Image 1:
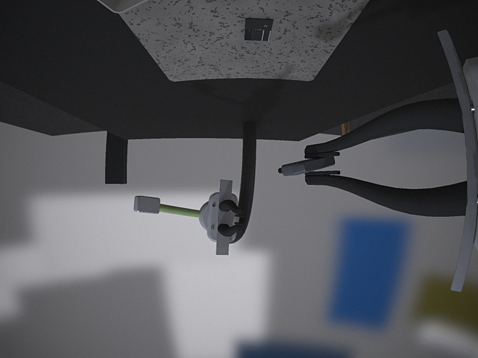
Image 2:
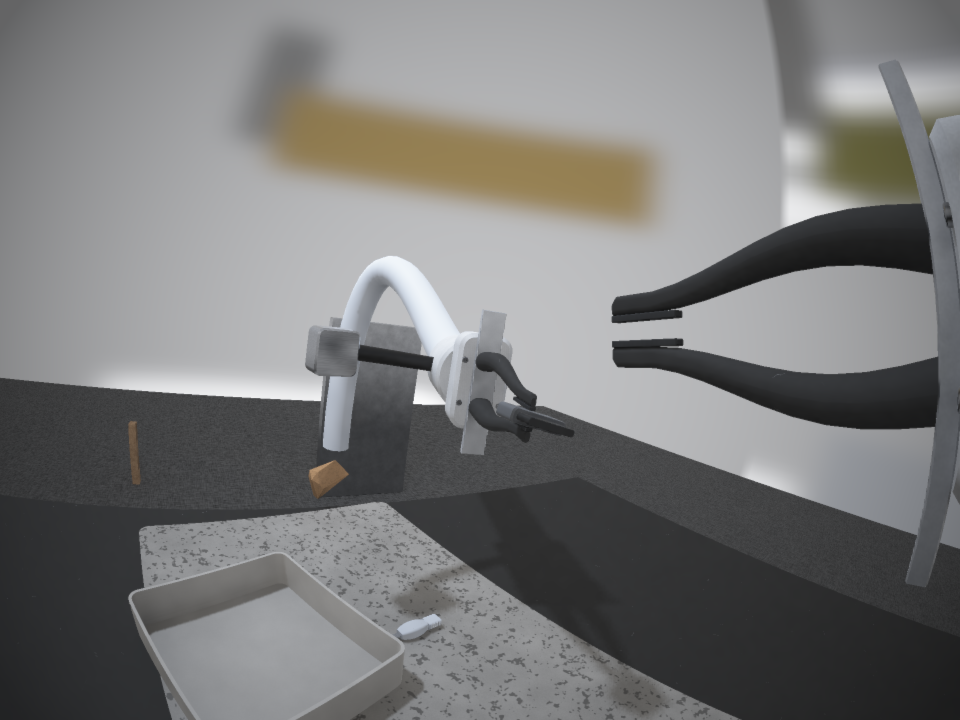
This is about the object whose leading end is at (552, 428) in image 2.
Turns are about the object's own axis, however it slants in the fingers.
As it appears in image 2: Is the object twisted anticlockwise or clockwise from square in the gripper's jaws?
clockwise
